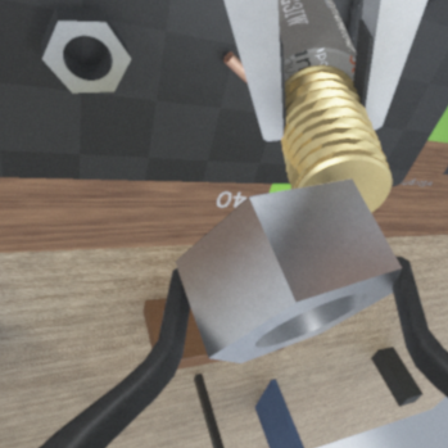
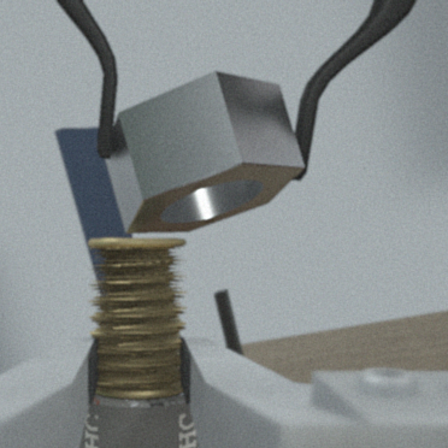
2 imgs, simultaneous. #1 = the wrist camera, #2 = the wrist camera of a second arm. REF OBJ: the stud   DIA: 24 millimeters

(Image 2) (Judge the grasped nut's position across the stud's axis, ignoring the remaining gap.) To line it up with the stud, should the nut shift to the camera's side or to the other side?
the camera's side
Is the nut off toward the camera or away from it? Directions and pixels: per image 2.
away
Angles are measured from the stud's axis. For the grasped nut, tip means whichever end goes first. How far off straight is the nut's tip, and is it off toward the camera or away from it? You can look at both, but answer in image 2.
13°, toward the camera
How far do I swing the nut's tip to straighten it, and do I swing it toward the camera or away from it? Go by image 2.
13°, away from the camera
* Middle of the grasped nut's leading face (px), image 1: (273, 236)
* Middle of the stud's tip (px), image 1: (344, 195)
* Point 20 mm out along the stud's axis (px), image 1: (365, 266)
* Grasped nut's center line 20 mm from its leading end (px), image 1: (310, 319)
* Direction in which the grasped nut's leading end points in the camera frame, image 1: [-0.39, -0.85, 0.35]
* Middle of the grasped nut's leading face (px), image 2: (211, 202)
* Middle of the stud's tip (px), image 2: (137, 239)
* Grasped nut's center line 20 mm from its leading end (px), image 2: (188, 123)
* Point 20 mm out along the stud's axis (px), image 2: (136, 150)
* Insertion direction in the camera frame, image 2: [0.01, 0.99, 0.16]
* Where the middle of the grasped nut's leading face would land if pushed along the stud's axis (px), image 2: (211, 238)
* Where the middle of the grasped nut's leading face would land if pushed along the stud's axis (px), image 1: (269, 209)
